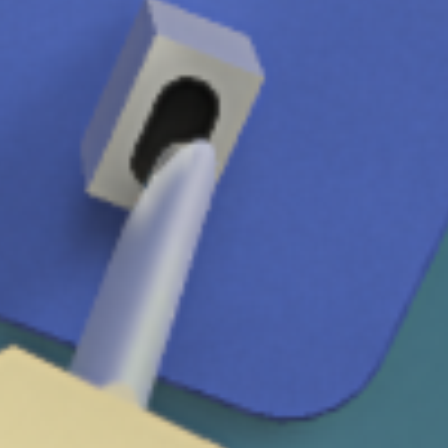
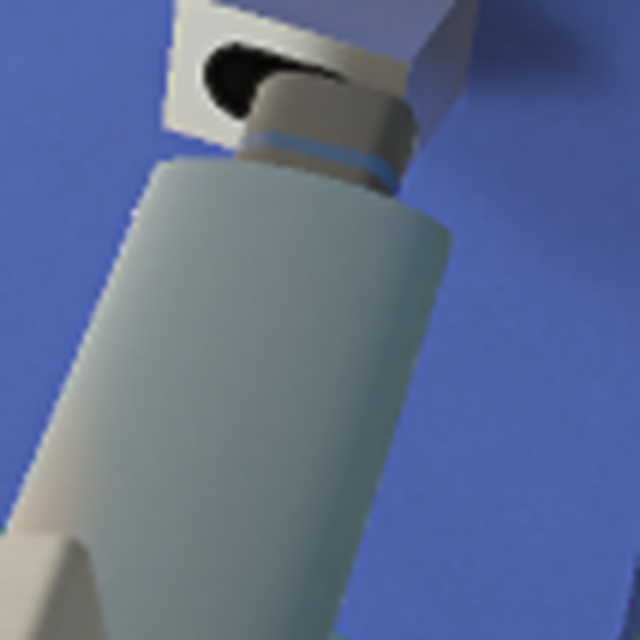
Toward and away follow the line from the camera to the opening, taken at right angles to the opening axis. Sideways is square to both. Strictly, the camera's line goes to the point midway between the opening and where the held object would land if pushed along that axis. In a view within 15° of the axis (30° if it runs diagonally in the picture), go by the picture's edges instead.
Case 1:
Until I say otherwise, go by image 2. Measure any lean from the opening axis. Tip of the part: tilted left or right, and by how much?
Left by 12°
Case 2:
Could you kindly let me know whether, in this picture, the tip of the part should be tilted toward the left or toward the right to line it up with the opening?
The tip should be tilted toward the right.
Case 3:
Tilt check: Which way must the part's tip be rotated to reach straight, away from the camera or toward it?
The tip must be rotated 4° away from the camera.
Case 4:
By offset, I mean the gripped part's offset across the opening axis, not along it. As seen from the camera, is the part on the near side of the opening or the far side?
near
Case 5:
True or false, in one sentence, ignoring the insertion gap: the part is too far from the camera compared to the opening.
False, it is not too far from the camera.
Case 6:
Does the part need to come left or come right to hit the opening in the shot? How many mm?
Left, 2.8 mm
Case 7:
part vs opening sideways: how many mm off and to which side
2.8 mm, right
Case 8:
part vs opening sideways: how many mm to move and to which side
2.8 mm, left
